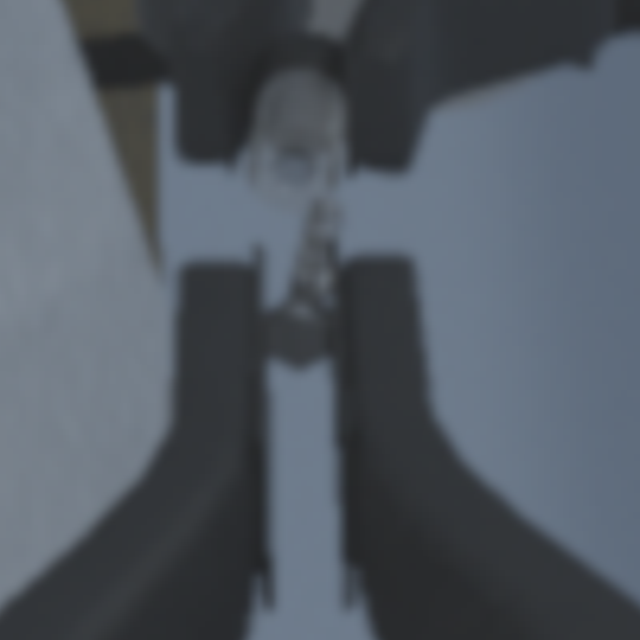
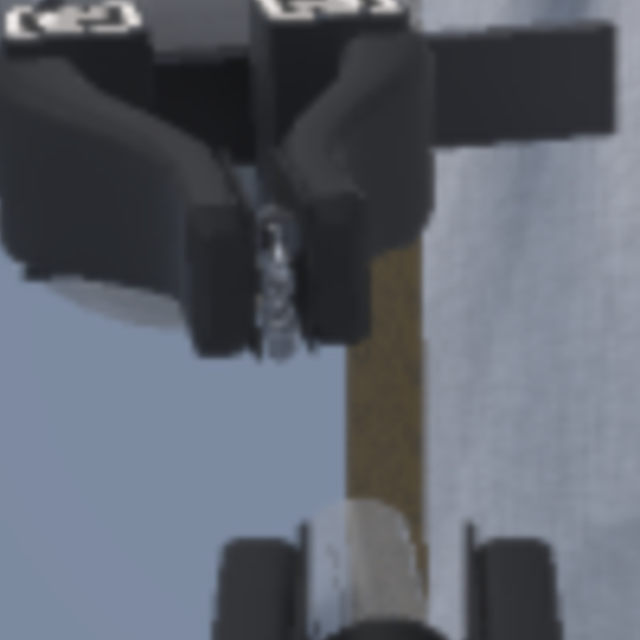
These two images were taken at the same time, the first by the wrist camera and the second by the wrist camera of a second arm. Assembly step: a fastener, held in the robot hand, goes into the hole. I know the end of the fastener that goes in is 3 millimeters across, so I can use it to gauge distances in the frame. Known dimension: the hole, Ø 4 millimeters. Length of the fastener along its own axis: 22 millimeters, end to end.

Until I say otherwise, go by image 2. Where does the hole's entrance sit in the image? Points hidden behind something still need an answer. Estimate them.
(355, 542)

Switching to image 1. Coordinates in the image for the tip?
(324, 213)

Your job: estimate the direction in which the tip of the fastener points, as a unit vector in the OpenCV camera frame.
[0.12, -0.31, 0.94]

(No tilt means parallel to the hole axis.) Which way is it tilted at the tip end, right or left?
right

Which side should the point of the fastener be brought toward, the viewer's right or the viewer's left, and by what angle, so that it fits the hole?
The viewer's left, 3°

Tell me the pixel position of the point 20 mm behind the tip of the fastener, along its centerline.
(299, 328)

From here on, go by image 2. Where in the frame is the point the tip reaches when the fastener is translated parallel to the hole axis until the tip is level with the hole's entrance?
(304, 490)

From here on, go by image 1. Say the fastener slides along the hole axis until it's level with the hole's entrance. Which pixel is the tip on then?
(334, 114)

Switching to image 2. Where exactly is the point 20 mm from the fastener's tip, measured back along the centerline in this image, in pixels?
(273, 237)

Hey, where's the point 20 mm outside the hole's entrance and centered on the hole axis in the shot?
(328, 405)

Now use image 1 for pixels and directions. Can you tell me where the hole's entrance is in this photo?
(293, 170)

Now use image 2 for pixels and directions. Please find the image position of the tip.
(281, 347)

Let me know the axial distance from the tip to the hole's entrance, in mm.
21 mm

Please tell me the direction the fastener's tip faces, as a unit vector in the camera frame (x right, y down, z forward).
[0.08, 0.50, -0.86]

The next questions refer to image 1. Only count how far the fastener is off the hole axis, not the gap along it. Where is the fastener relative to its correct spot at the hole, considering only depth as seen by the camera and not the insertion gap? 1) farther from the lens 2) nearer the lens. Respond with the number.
2

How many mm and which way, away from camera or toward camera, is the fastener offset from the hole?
6 mm toward the camera.

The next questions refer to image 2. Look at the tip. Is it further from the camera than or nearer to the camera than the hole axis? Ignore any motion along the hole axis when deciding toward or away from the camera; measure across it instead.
Nearer

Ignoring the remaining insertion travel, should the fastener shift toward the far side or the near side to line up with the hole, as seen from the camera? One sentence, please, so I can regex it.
It should shift toward the far side.
